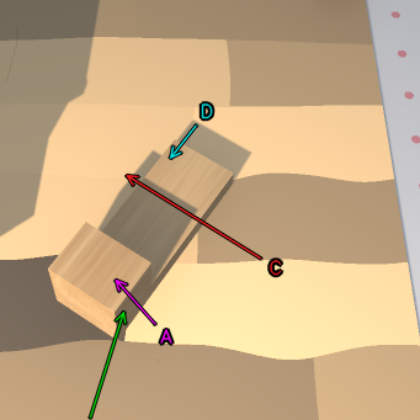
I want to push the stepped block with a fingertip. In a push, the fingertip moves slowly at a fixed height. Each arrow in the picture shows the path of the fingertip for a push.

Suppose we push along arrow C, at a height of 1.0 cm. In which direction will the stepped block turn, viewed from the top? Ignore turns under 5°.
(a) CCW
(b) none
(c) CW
a
